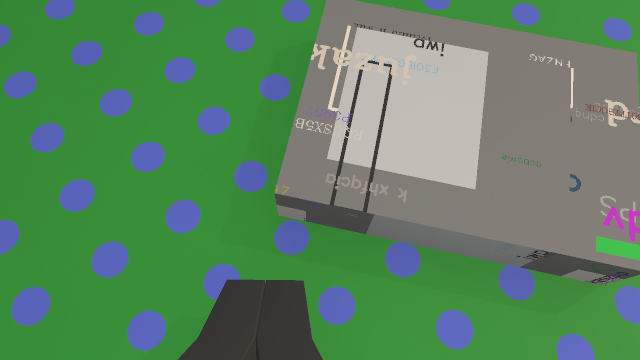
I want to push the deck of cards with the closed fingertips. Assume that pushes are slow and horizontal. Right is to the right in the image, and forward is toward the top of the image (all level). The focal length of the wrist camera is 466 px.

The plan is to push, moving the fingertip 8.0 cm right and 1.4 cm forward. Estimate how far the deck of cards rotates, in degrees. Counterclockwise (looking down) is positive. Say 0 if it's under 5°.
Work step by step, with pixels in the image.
The push goes from (265, 296) to (594, 241).
In the image, it goes mostly right.
The center of mass is at (458, 133). Projected to the push's height, it's at (462, 128).
The push's line passes below the center of mass.
Pushing right, below the center of mass, turns it counterclockwise.
Answer: 11
